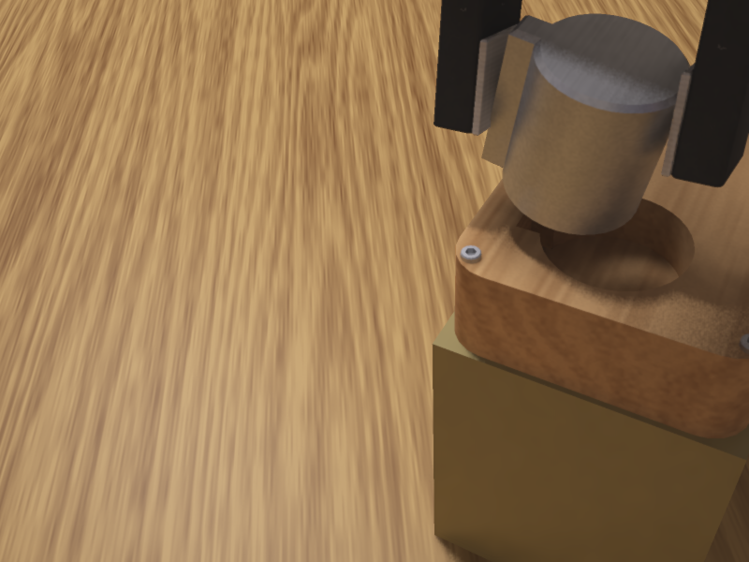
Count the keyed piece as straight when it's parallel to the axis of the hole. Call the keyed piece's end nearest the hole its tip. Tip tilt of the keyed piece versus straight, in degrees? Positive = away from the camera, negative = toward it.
+5°
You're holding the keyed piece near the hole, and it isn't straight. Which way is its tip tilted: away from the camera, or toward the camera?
away
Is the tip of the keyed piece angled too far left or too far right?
Too far left
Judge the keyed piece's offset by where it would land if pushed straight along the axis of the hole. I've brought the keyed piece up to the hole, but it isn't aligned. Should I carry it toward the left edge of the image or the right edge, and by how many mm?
The right edge, 12.7 mm
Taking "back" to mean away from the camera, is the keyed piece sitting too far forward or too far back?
too far back
